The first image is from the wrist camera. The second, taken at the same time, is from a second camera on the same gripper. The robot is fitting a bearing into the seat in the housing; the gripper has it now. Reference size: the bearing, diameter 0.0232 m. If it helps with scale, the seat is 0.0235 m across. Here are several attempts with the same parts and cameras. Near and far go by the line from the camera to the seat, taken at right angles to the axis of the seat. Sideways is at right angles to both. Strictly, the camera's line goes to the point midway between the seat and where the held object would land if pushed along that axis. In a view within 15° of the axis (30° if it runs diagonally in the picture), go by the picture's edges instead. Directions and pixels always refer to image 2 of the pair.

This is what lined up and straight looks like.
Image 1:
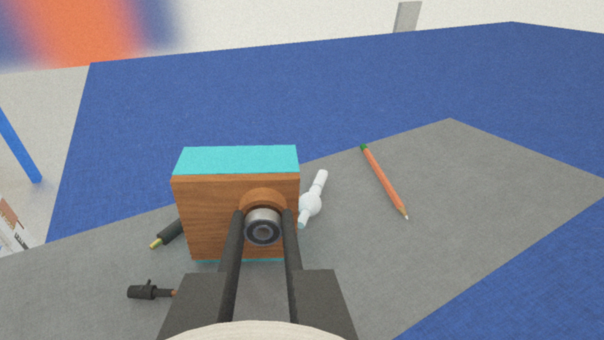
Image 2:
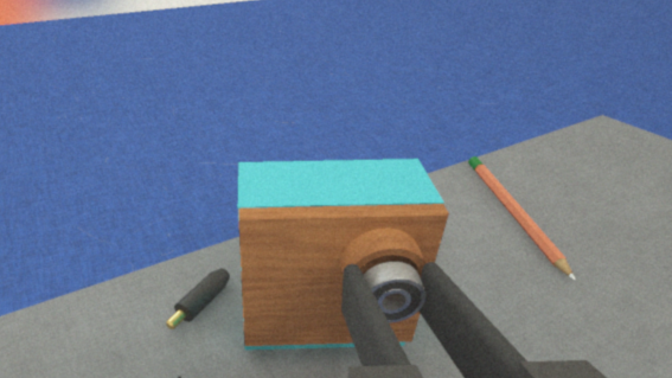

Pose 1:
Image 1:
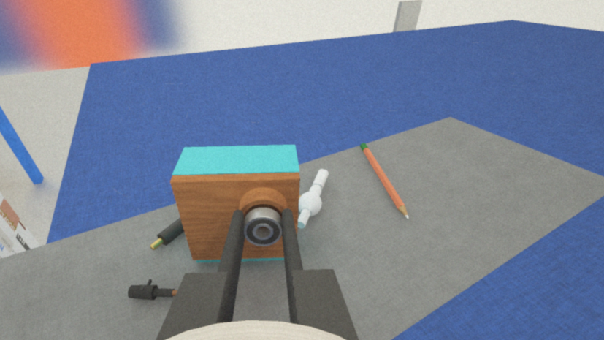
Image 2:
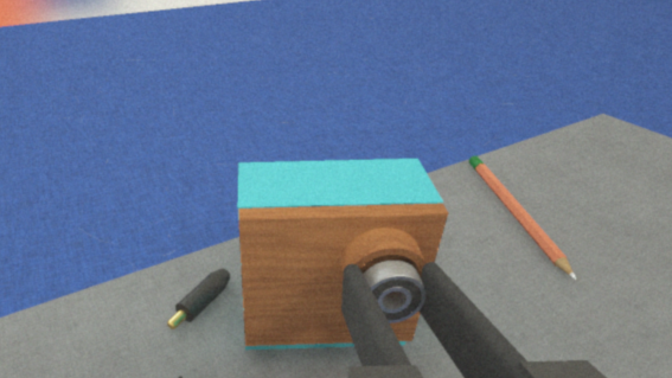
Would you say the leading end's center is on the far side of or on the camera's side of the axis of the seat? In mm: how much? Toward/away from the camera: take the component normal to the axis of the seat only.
0.1 mm to the camera's side
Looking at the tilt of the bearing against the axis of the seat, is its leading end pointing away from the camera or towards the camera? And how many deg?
3.8° away
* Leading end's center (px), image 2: (388, 285)
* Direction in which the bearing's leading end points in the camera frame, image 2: [-0.03, -0.56, 0.83]

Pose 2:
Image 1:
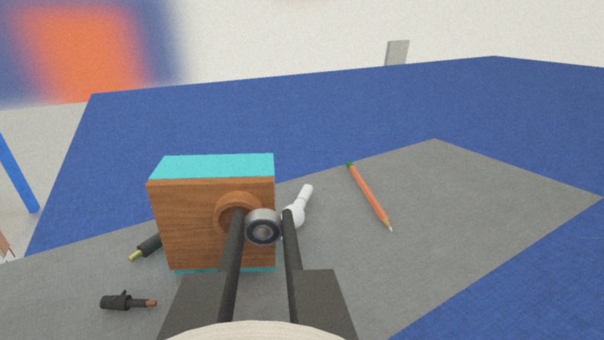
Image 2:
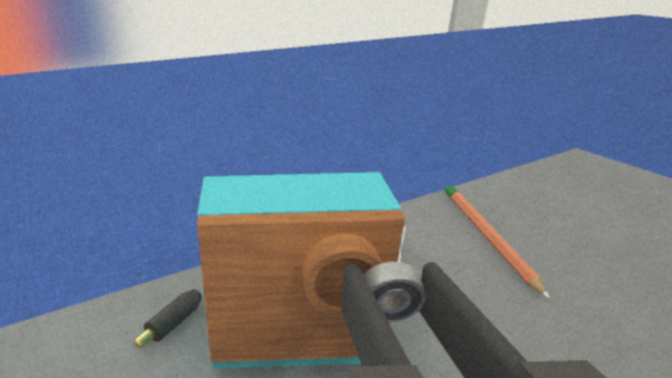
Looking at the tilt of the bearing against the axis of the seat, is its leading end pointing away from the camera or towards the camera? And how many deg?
5.5° towards
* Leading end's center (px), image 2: (388, 285)
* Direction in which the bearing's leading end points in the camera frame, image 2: [-0.03, -0.62, 0.78]

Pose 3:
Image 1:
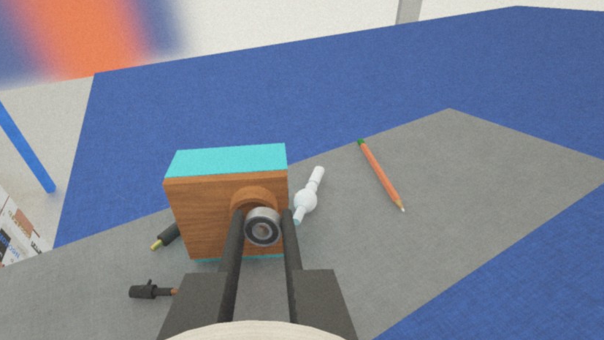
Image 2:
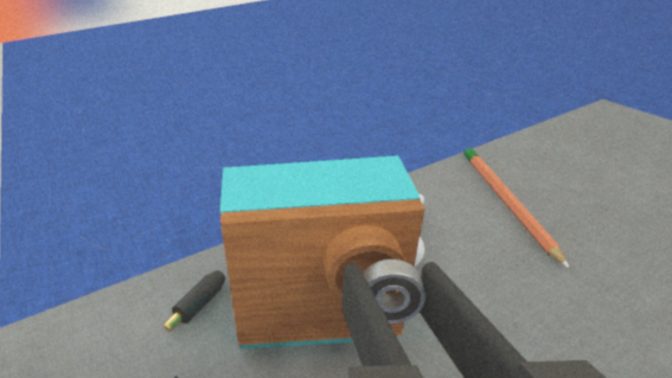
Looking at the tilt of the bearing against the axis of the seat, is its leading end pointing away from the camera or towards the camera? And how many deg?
9.2° away
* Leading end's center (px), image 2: (389, 285)
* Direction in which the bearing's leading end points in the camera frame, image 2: [0.11, -0.52, 0.85]

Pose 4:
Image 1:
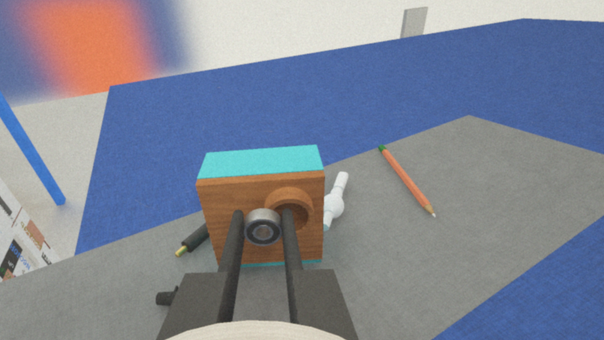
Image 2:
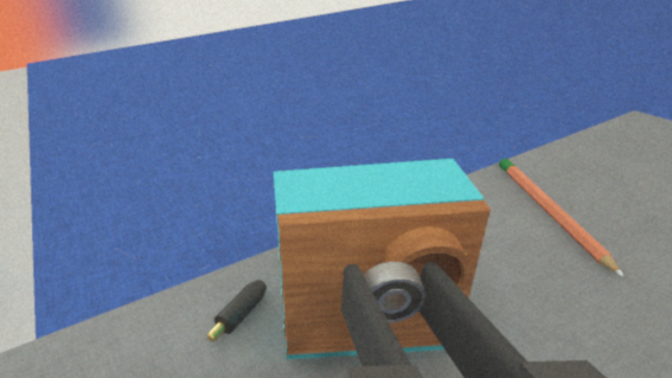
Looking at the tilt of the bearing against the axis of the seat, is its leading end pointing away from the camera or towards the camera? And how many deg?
2.6° towards
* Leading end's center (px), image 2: (388, 285)
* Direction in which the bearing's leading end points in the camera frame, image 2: [-0.03, -0.62, 0.78]
